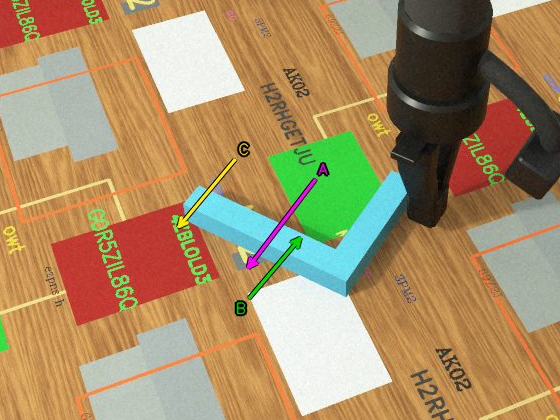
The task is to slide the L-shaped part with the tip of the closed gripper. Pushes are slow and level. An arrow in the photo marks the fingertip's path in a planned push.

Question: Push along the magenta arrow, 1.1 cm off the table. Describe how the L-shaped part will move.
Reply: It slides, and turns counterclockwise by about 20° (seen from above).
